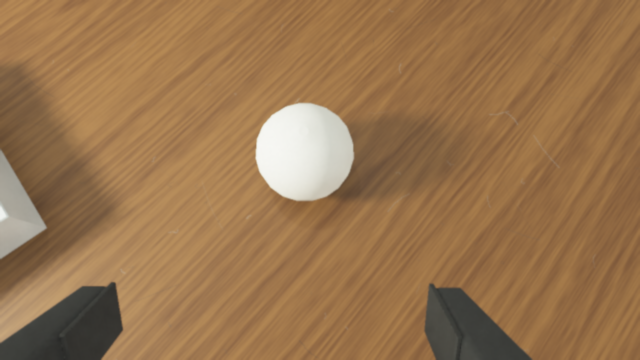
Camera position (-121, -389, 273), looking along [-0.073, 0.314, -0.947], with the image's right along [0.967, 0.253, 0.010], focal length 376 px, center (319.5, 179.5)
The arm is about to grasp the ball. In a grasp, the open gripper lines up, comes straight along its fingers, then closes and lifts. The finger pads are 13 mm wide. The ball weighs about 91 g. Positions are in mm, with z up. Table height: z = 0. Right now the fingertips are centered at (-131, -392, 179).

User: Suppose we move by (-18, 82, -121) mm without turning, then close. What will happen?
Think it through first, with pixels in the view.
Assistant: Open fingertips: (245, 162) and (363, 162)
Their height above the table: 58 mm
Way in: clear.
The fingers overlap it by 2 mm from their tips.
They meet a corner or a slope.
That's too steep for friction to hold.
Answer: It slips out as the fingers close.

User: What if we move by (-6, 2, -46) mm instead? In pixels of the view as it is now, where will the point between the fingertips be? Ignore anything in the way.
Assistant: (271, 297)

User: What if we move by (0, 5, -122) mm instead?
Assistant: (300, 298)

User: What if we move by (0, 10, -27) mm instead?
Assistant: (292, 274)

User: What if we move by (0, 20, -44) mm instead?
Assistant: (302, 251)

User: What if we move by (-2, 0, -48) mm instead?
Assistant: (281, 305)

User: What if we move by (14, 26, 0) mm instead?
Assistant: (357, 216)

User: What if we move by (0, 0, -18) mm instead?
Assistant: (280, 307)
